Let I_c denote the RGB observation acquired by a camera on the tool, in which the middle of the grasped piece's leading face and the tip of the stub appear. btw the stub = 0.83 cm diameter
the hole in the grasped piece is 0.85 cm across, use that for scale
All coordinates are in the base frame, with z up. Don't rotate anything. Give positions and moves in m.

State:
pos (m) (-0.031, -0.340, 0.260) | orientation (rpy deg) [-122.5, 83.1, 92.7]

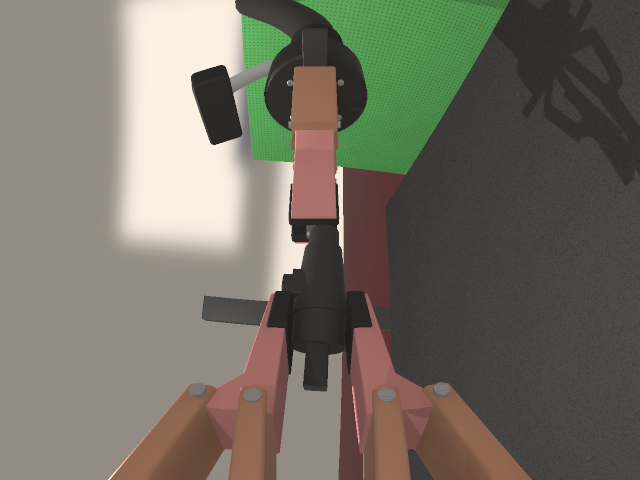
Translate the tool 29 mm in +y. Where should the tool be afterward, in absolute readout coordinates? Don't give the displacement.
(-0.031, -0.311, 0.260)
